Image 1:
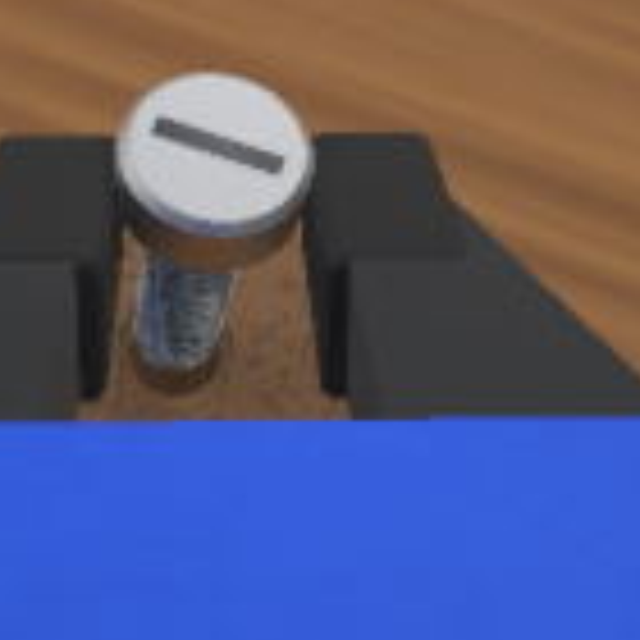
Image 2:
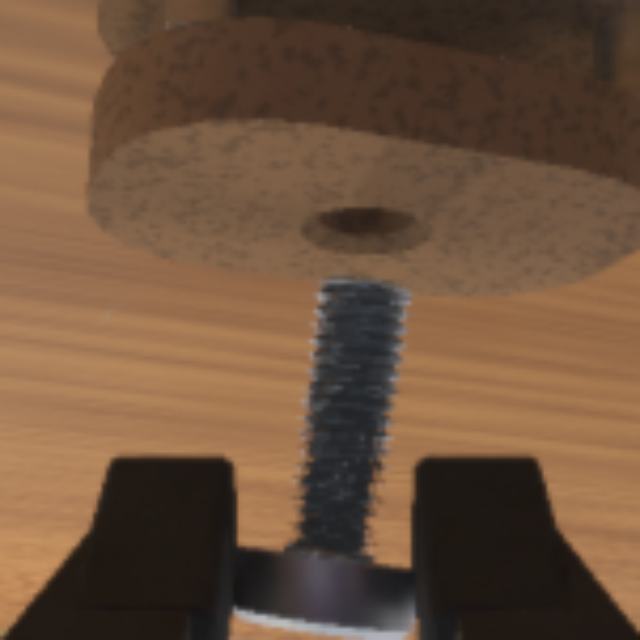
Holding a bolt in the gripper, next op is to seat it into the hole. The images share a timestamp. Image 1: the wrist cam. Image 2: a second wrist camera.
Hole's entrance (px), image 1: (175, 347)
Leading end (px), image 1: (175, 330)
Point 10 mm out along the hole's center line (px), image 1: (176, 307)
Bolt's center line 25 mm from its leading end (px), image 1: (212, 171)
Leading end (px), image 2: (365, 285)
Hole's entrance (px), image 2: (365, 232)
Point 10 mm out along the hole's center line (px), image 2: (363, 348)
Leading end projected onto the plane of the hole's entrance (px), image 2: (367, 232)
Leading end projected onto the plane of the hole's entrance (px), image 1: (175, 348)
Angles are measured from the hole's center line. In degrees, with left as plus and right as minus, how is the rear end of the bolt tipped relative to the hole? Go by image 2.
+7°
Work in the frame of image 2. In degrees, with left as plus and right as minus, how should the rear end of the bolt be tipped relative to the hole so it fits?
-7°
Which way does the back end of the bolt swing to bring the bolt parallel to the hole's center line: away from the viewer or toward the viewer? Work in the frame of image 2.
Toward
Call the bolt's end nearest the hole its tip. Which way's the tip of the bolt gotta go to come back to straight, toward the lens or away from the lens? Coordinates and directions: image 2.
Away
